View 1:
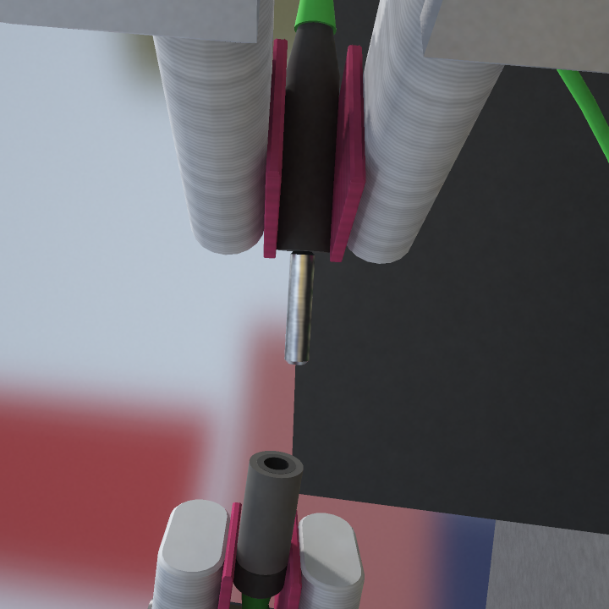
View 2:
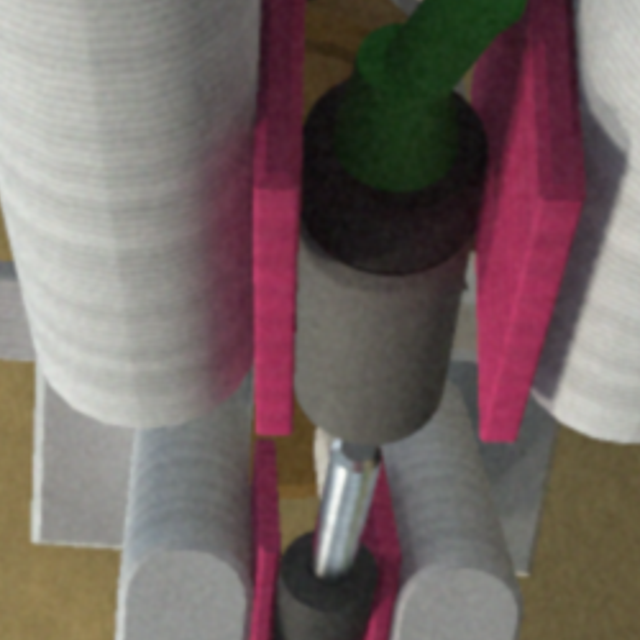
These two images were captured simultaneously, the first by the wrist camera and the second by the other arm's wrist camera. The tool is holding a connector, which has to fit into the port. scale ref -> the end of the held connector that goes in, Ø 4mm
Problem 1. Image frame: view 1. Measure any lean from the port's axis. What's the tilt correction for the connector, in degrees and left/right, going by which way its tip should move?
5.6° left
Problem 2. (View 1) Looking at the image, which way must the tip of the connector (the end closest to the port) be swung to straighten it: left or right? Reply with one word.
left
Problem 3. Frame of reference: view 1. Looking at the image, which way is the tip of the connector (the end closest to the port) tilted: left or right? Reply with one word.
right
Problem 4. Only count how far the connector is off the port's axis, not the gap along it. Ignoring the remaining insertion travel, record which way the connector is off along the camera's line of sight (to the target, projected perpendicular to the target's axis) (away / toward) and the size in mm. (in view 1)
Toward, 6 mm
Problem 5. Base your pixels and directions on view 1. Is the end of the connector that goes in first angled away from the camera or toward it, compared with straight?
toward
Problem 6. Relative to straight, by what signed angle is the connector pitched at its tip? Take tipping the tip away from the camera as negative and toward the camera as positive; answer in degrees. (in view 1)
+7.8°
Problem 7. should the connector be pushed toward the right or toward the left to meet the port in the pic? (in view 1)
toward the left
